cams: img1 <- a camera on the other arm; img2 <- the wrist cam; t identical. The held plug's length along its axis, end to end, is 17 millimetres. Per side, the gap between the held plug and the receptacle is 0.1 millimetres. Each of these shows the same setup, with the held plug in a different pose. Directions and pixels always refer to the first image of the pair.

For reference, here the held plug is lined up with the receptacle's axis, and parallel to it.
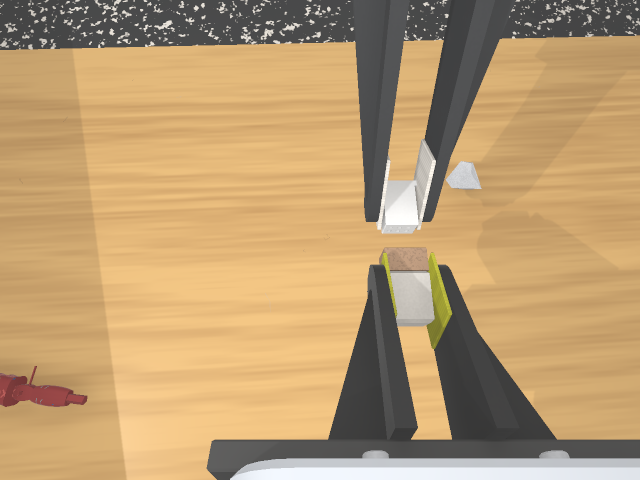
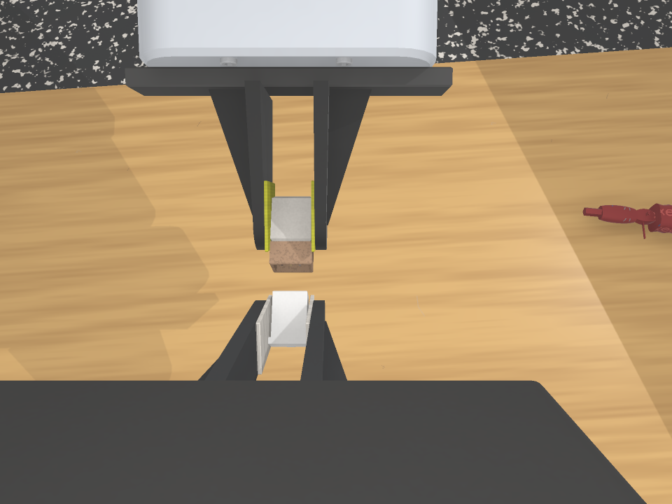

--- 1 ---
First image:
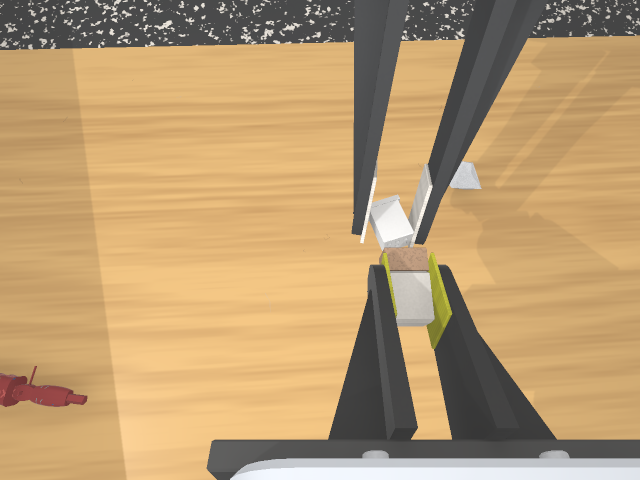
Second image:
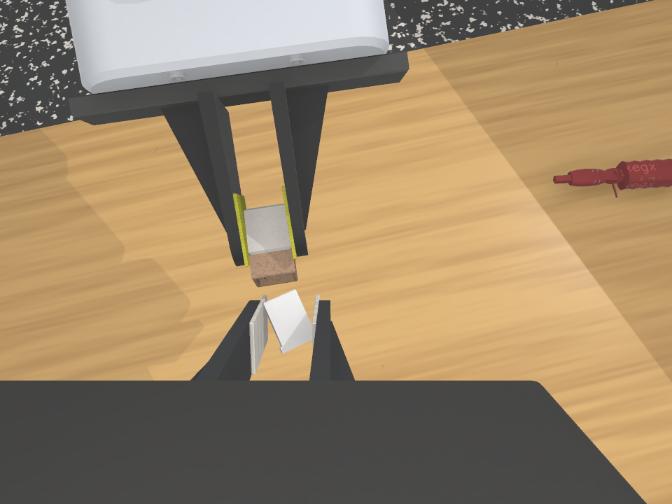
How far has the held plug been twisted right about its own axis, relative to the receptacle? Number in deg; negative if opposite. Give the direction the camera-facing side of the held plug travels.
-7
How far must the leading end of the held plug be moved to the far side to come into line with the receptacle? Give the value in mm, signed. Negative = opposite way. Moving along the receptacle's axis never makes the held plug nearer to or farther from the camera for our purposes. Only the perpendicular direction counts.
-3.8
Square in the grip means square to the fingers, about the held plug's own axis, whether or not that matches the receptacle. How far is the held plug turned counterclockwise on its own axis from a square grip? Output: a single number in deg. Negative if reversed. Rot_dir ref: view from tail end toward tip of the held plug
-10
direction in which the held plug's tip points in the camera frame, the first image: [0.27, 0.82, -0.50]
